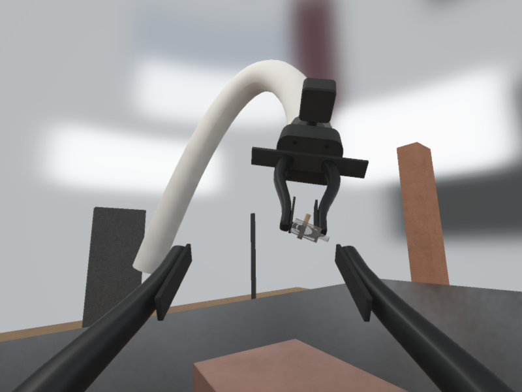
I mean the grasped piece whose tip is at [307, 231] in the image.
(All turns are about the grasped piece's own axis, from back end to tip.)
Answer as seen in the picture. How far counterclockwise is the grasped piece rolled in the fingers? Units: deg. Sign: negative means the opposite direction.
-14
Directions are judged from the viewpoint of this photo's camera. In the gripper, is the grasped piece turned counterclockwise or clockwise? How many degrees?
Clockwise, 14 degrees
